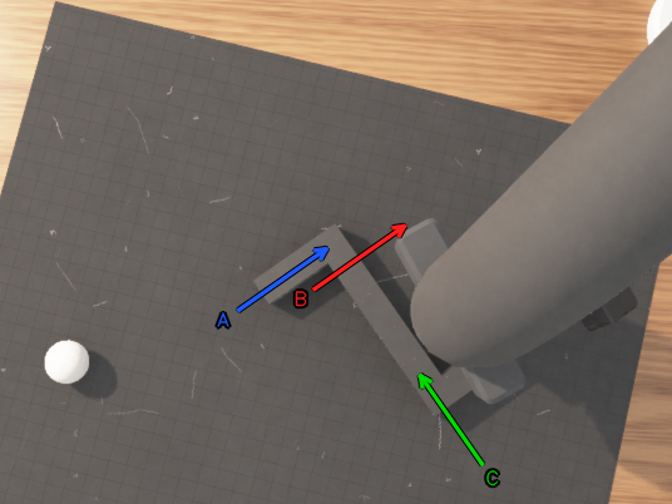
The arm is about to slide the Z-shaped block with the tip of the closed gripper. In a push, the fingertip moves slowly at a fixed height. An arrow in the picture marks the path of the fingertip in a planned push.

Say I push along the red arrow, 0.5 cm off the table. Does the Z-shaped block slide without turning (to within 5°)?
No.

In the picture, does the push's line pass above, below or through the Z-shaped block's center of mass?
Above it

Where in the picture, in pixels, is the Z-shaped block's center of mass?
(384, 319)

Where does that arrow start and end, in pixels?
From (314, 289) to (404, 226)
